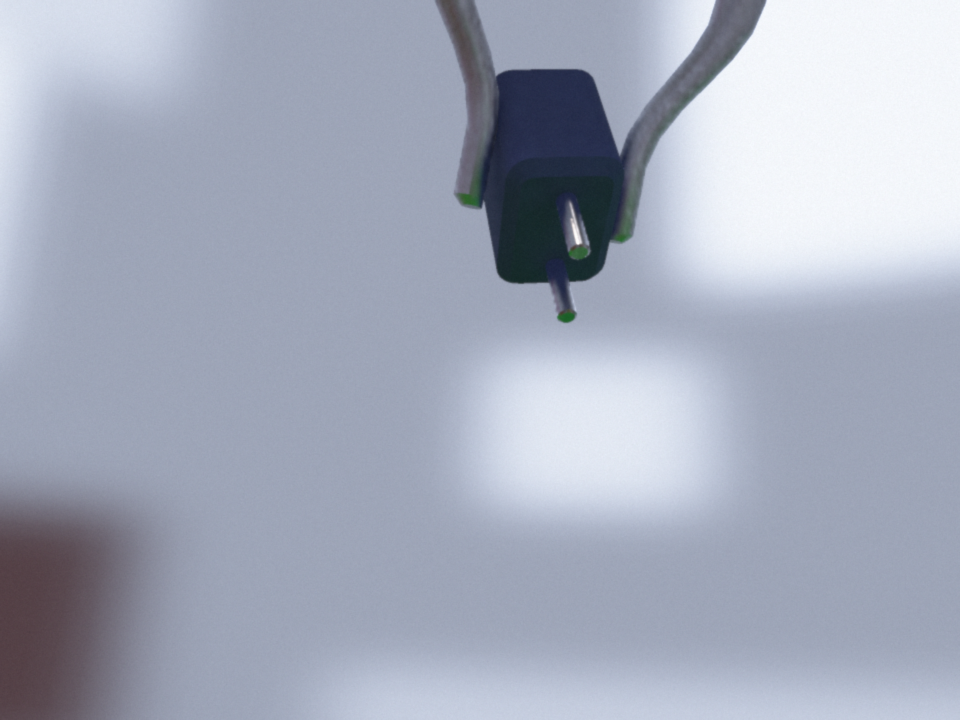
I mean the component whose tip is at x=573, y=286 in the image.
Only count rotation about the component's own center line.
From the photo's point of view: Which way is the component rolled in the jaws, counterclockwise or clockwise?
counterclockwise
